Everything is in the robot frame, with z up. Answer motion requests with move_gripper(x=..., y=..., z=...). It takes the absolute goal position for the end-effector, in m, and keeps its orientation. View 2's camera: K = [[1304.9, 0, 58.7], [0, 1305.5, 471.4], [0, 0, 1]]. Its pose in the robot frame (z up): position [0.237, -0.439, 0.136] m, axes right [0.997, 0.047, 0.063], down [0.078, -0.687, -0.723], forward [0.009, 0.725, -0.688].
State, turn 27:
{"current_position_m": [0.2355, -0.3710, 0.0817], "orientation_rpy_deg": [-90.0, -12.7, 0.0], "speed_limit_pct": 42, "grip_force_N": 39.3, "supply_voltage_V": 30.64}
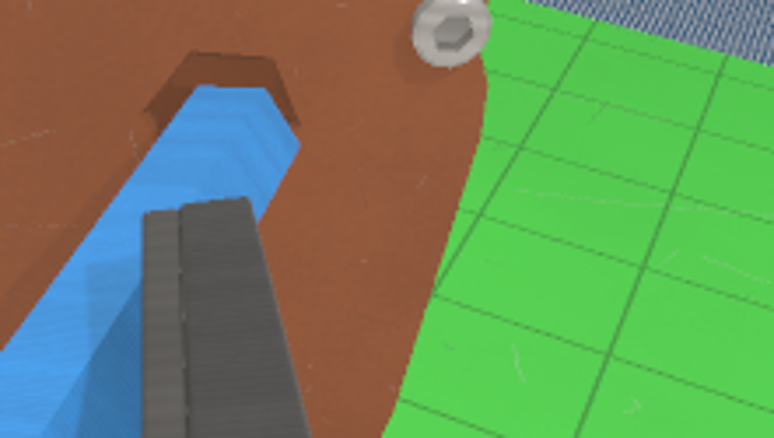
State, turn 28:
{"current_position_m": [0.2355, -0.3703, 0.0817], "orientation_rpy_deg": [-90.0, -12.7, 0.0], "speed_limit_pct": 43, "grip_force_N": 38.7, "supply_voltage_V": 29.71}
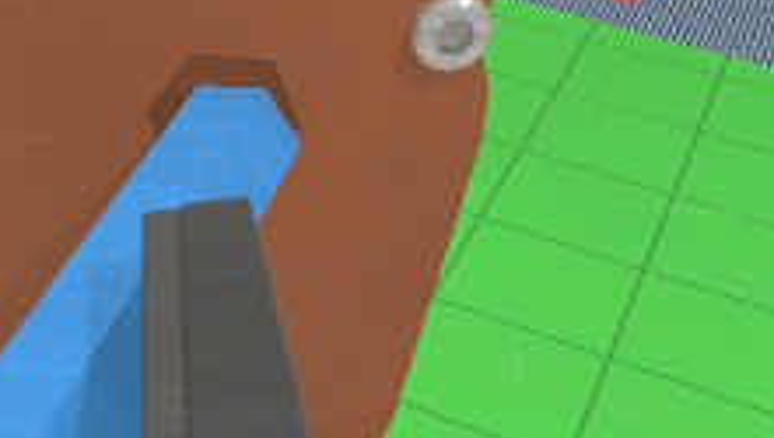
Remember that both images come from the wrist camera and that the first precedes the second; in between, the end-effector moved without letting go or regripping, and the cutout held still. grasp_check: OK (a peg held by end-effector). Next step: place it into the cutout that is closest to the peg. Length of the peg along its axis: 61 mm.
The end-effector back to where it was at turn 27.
move_gripper(x=0.2355, y=-0.3710, z=0.0817)
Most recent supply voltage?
29.71 V
